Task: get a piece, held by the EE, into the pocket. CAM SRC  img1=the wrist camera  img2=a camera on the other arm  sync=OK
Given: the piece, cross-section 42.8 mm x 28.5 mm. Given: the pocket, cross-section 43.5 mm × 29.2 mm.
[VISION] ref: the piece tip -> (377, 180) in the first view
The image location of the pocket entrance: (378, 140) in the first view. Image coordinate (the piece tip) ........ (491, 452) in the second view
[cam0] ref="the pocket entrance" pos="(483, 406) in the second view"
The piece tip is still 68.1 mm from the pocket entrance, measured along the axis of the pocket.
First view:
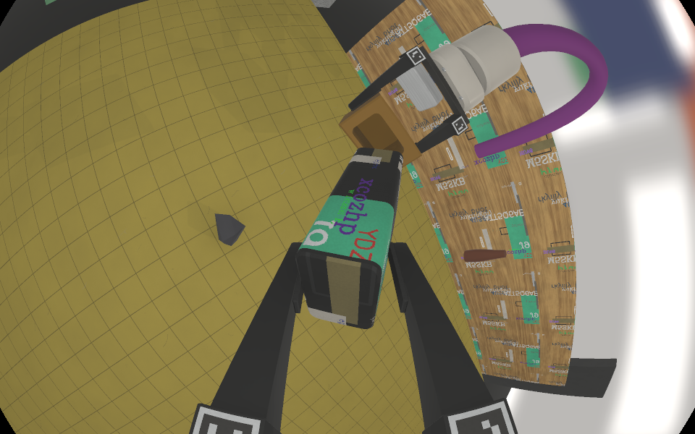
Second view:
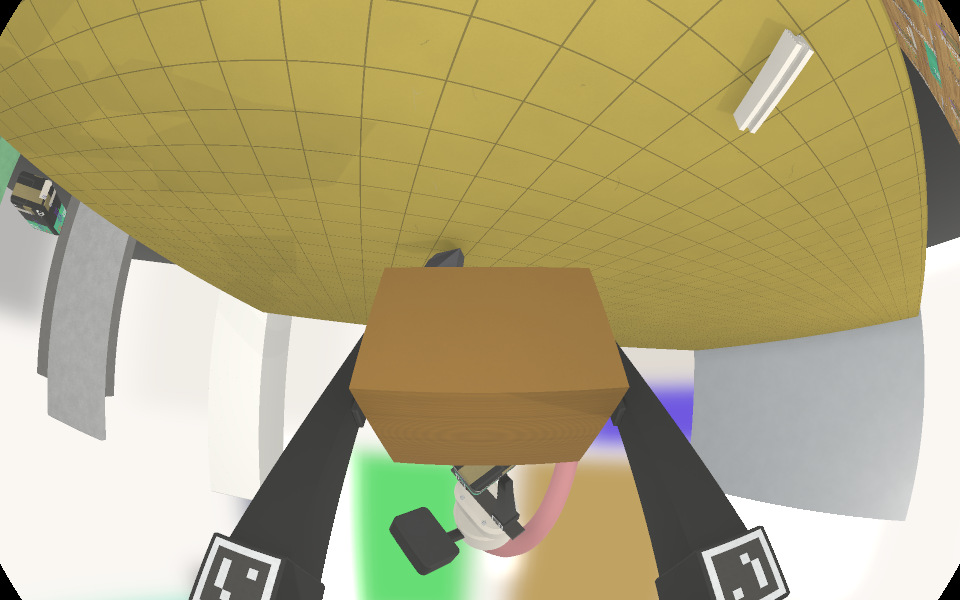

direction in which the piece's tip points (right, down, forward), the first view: [0.26, -0.60, 0.76]
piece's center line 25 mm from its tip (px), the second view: (488, 457)
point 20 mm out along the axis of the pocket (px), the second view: (483, 428)
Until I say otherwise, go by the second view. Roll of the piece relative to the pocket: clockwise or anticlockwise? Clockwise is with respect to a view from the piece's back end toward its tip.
clockwise
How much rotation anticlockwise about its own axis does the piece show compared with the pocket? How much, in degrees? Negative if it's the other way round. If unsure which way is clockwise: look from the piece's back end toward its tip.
-38
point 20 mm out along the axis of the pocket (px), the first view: (379, 146)
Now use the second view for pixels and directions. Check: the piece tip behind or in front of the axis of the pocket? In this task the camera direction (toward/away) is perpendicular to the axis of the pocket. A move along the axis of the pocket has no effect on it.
behind
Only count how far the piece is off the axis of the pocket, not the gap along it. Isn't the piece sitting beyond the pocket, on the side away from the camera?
Yes
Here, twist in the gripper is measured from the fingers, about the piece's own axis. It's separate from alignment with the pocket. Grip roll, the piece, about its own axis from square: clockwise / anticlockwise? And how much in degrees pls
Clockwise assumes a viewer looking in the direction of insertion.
1° anticlockwise
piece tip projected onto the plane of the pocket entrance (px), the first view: (375, 149)
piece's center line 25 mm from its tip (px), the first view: (370, 202)
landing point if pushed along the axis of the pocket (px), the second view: (495, 391)
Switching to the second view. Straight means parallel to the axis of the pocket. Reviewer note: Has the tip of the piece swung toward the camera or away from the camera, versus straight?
The tip has swung 12° toward the camera.
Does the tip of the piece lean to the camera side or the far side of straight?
It leans to the camera side, by 12°.
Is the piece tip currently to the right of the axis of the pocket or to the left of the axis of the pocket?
right
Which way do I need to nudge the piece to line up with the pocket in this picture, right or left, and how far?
Left, 5 mm
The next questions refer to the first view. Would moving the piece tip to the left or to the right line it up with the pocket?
right
